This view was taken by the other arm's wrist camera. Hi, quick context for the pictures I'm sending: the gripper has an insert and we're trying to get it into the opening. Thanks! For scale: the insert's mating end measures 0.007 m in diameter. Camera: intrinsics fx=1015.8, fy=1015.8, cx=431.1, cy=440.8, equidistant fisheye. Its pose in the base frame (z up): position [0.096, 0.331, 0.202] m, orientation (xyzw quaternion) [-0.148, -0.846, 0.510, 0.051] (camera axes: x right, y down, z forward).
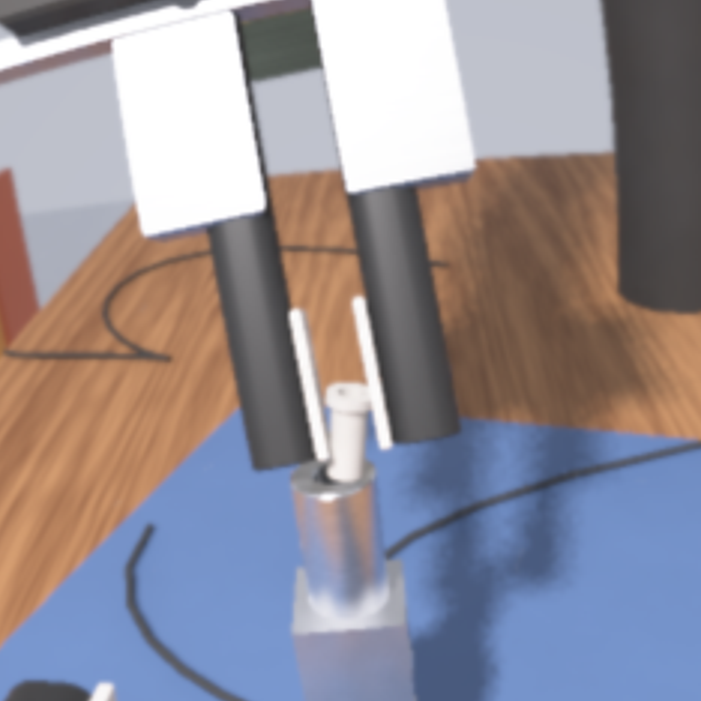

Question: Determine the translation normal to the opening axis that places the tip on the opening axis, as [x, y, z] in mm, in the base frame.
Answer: [2.3, -2.0, 0.0]
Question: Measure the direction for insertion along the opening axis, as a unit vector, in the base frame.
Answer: [0.00, 0.00, -1.00]
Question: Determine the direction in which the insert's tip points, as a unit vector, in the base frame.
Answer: [0.17, 0.01, -0.99]
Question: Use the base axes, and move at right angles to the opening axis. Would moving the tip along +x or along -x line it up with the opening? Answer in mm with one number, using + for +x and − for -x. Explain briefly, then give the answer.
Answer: Move right ≈ -2.6 mm, along [-0.99, 0.17, 0.00]
Move to the far side ≈ 1.6 mm, along [-0.17, -0.99, 0.00]
x: -2.6 × -0.99 + 1.6 × -0.17 = 2.3 mm
Answer: 2.3
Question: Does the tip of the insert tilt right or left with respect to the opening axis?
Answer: left
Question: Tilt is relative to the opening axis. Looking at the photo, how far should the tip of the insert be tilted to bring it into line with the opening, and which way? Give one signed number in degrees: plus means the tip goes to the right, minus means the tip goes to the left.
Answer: 10°
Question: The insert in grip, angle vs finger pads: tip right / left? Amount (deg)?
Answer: left, 15°
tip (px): [345, 472]
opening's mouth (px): [332, 473]
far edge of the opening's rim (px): [331, 464]
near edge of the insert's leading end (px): [347, 480]
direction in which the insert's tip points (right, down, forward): [-0.09, 0.90, 0.42]
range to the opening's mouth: 20.0 cm
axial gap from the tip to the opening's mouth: 0.7 mm
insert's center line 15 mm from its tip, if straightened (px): [337, 403]
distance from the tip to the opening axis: 3.0 mm
